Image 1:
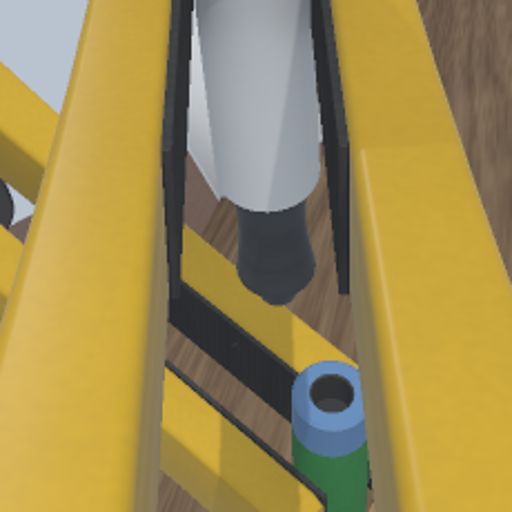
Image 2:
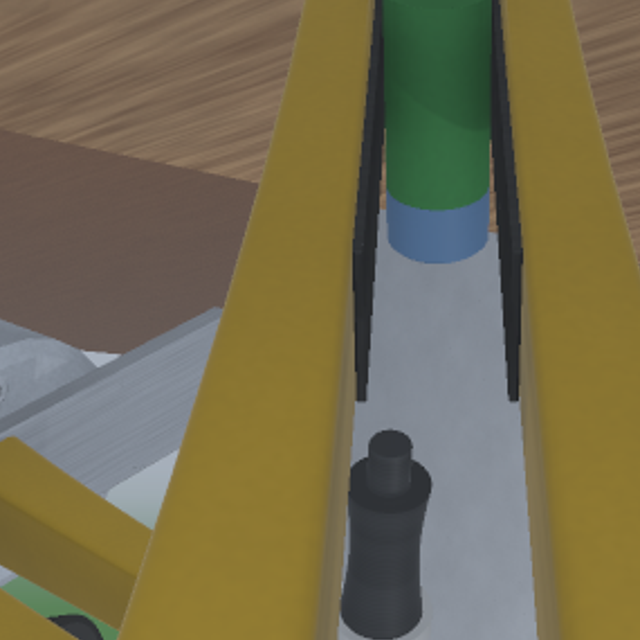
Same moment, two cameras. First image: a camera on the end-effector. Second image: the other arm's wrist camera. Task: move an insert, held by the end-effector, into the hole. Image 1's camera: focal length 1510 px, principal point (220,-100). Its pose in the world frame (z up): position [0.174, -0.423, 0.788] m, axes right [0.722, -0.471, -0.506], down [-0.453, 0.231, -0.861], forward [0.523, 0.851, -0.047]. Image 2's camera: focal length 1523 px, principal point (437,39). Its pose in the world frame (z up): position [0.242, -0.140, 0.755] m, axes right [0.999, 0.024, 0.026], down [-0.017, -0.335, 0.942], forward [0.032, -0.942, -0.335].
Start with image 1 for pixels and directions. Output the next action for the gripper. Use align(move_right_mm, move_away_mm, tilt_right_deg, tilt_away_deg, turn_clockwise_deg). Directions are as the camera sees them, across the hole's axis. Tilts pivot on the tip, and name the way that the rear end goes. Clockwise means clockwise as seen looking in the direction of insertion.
align(5.8, 0.6, 2, 3, 0)
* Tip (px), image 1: (278,290)
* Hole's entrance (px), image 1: (331,393)
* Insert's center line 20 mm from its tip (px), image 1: (267,169)
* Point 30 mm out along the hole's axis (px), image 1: (335,220)
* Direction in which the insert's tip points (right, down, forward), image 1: [0.07, 0.75, 0.66]
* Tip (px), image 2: (390,443)
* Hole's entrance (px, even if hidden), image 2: (437,238)
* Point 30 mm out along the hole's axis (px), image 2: (438,504)
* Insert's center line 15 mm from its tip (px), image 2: (383,568)
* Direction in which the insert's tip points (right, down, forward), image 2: [0.06, -0.91, -0.42]
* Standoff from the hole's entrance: 19 mm
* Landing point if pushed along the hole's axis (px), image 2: (387,263)
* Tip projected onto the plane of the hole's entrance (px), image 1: (279,397)
